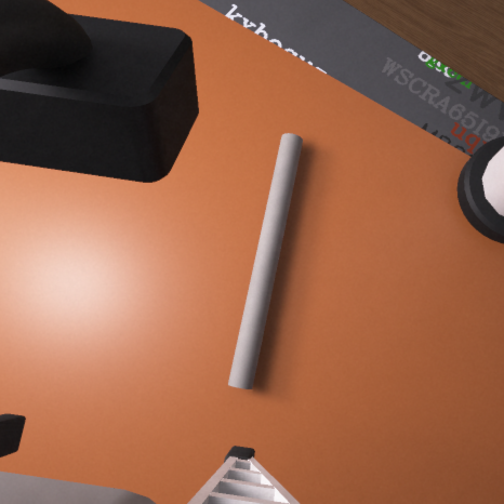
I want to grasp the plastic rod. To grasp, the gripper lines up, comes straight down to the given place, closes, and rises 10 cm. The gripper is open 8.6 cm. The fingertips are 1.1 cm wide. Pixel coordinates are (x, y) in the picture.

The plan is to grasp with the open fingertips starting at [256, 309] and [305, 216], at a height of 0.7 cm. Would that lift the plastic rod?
No.
